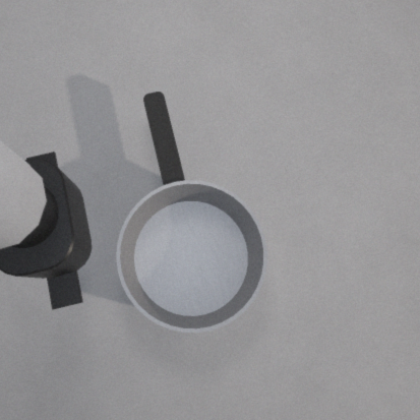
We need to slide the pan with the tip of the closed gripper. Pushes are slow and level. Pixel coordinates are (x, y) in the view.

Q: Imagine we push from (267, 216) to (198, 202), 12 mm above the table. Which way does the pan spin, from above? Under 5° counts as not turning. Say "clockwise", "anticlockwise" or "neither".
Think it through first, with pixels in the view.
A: In the view, it goes mostly left.
The center of mass is at (189, 249).
The push's line passes above the center of mass.
Pushing left, above the center of mass, turns it counterclockwise.
Answer: anticlockwise
